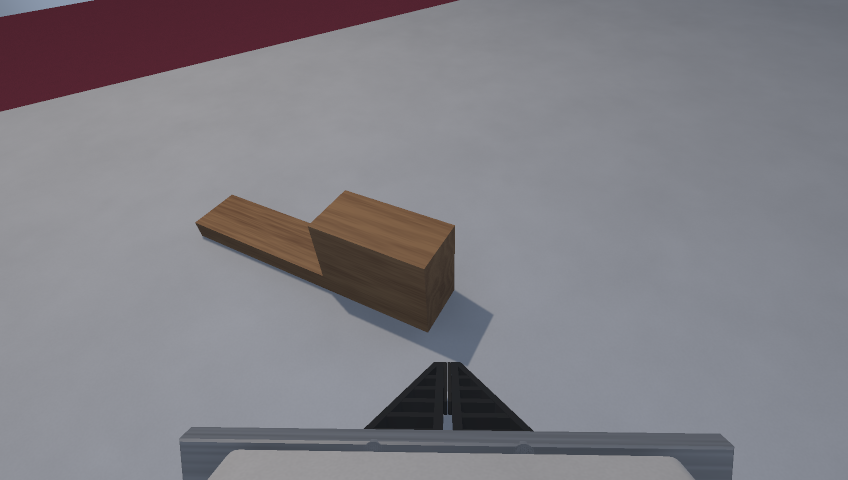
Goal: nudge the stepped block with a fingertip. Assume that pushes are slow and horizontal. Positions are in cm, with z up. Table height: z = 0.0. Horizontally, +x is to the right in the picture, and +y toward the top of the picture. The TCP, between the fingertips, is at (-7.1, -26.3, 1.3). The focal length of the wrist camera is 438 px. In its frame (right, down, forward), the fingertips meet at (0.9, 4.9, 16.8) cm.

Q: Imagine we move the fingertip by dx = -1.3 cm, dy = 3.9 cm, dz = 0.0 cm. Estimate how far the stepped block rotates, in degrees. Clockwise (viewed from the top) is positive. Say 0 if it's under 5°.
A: -6

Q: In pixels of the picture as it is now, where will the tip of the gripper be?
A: (415, 289)

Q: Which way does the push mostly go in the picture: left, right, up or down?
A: up

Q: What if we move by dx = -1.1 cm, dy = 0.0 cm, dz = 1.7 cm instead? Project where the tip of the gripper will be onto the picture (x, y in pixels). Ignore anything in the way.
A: (416, 343)
